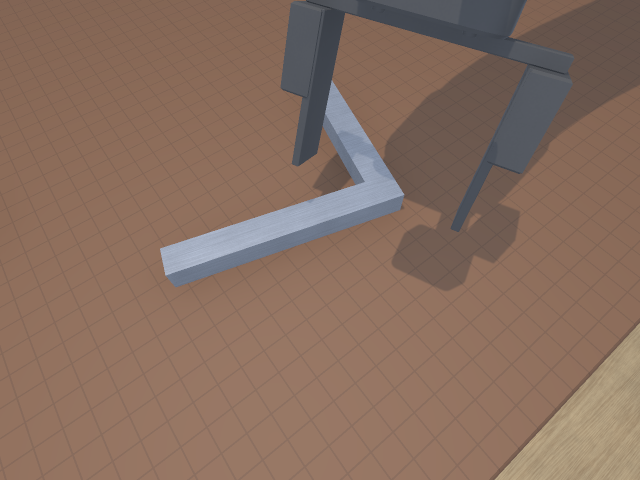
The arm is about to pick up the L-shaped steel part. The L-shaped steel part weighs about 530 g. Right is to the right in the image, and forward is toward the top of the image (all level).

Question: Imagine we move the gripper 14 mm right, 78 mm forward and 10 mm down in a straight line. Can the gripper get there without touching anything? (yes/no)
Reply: yes
